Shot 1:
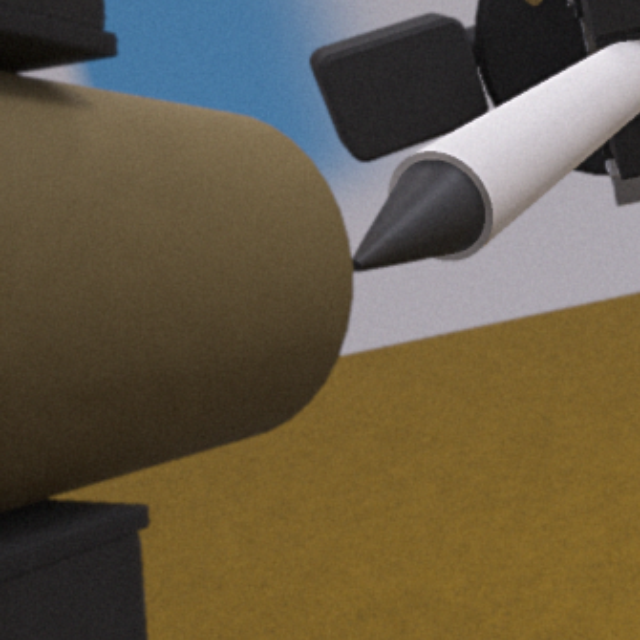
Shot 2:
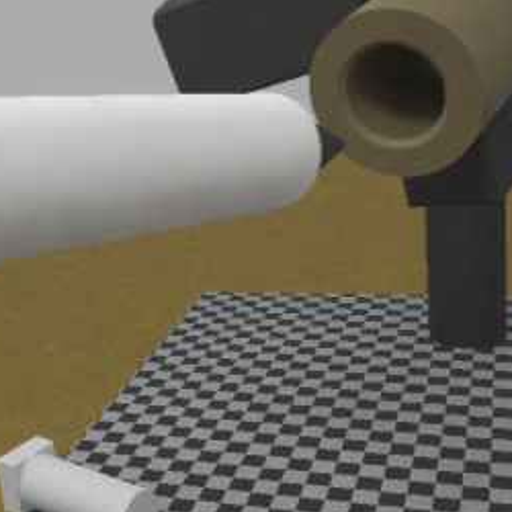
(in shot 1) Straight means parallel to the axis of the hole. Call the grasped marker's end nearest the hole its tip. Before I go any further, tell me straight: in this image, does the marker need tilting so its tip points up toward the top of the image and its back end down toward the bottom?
Yes

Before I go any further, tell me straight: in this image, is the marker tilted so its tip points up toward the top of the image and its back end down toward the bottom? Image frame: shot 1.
No

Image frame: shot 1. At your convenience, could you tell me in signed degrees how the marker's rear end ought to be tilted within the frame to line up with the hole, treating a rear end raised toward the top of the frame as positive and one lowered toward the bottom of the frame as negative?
-21°
